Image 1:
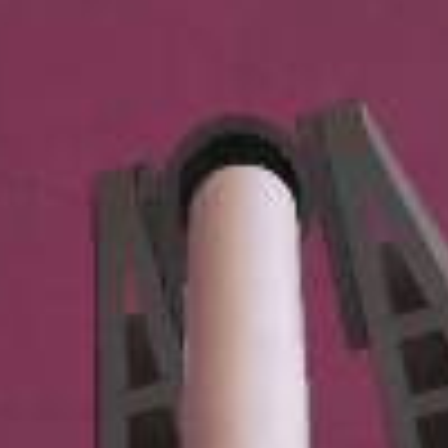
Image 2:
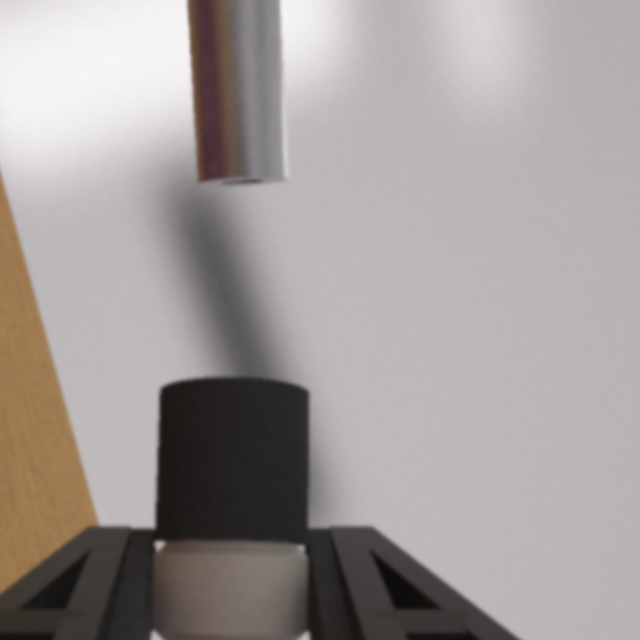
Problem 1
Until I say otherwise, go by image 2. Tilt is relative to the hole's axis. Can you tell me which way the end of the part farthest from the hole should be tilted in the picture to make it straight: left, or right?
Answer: Right
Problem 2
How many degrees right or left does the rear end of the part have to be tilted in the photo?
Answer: 5° right.
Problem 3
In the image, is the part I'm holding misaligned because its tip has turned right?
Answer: Yes
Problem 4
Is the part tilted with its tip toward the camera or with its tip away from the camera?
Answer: It's tilted 20° with its tip away from the camera.
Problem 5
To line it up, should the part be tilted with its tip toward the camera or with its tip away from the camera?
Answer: Tilt it 20° with its tip toward the camera.
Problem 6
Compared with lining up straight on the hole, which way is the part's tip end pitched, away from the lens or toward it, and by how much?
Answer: Away from the lens, 20°
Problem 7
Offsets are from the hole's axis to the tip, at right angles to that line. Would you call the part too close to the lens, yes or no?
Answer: Yes
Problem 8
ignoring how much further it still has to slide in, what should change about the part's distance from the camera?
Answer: make it farther
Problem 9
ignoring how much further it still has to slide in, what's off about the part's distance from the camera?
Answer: it's too close
